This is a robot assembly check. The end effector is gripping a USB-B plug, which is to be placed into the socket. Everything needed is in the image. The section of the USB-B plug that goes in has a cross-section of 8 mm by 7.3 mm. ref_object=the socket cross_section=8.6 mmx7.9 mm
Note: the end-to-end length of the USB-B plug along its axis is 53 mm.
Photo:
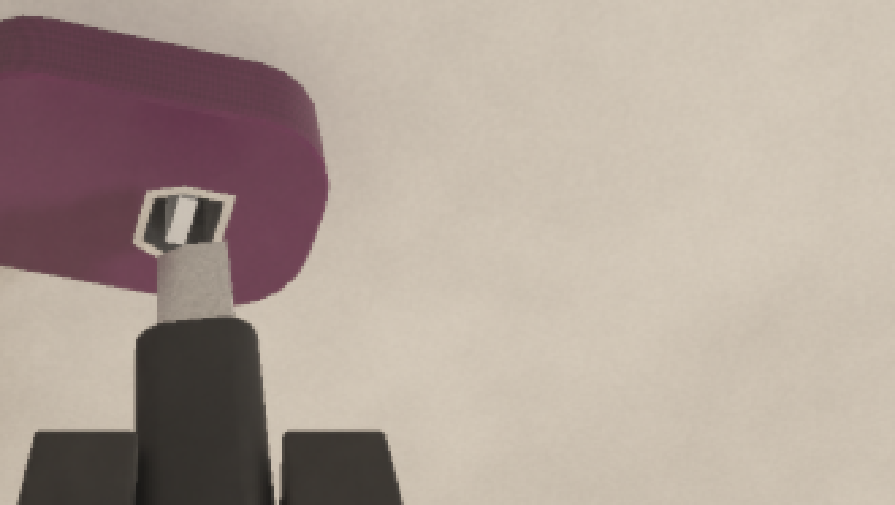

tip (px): [194, 271]
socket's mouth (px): [181, 225]
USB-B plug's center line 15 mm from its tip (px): [200, 380]
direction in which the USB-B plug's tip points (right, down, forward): [-0.04, -0.54, 0.84]
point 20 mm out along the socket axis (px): [183, 342]
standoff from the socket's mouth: 13.1 mm
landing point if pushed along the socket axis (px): [192, 199]
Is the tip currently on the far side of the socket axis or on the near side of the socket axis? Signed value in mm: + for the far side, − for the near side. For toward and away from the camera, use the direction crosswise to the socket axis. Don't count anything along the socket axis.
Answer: -3.6
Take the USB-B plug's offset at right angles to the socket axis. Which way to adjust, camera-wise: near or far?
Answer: Far.
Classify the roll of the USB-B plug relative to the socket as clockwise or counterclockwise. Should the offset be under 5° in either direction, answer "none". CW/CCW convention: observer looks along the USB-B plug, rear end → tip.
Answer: counterclockwise
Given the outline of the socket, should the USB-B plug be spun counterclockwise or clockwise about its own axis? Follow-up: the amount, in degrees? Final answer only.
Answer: clockwise, 20°
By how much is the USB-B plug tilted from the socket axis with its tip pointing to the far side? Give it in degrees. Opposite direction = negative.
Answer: -5
